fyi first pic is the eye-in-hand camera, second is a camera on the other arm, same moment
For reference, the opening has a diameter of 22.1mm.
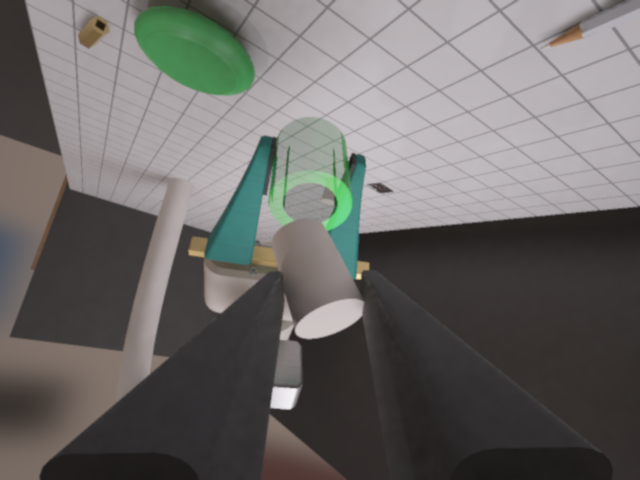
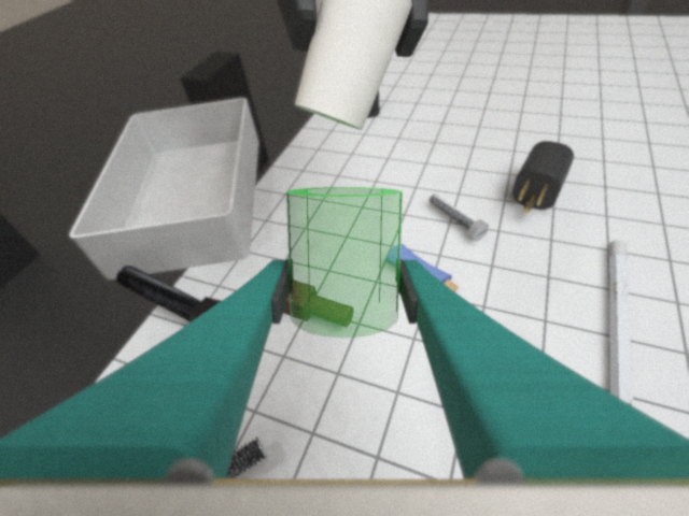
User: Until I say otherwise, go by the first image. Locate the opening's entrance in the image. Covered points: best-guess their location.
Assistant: [310, 204]

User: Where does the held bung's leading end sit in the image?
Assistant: [298, 237]

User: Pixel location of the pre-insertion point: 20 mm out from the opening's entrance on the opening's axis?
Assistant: [309, 241]

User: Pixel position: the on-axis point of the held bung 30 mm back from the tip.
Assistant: [327, 310]

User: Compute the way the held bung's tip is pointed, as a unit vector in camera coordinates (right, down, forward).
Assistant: [-0.33, -0.76, 0.56]

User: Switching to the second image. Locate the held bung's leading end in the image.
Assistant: [328, 117]

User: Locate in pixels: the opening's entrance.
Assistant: [344, 191]

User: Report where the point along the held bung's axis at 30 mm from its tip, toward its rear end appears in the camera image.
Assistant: [366, 4]

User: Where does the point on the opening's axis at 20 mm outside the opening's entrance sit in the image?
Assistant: [344, 118]

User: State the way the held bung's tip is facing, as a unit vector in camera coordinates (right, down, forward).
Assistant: [-0.34, 0.91, 0.25]

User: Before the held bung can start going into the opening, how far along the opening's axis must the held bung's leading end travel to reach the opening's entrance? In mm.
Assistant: 20.6 mm

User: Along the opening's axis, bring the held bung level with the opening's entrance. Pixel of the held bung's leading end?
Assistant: [329, 190]

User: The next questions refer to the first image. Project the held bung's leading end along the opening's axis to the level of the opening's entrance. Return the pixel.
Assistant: [300, 199]

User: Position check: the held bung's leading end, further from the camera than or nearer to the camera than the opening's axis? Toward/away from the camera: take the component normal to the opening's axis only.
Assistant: Nearer

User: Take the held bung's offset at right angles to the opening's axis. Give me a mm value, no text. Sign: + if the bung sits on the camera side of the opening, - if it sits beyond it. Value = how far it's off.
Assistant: 2.7

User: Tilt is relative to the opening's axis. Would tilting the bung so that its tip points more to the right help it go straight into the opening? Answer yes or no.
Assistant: yes

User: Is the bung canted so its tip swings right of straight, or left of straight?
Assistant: Left

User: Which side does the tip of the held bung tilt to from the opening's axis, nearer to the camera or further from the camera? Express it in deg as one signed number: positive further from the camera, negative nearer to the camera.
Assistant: -5

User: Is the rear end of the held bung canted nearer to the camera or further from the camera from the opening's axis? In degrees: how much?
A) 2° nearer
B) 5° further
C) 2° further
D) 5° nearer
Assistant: B

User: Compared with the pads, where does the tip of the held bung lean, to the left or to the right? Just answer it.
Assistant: Left

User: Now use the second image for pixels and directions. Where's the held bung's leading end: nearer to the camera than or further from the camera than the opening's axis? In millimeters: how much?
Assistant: Further, 2.0 mm

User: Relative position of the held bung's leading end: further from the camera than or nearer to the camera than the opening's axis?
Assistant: Further

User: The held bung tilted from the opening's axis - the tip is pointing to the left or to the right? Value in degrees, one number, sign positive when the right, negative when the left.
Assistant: -20

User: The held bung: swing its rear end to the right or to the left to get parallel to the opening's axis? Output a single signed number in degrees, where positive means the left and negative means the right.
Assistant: +20
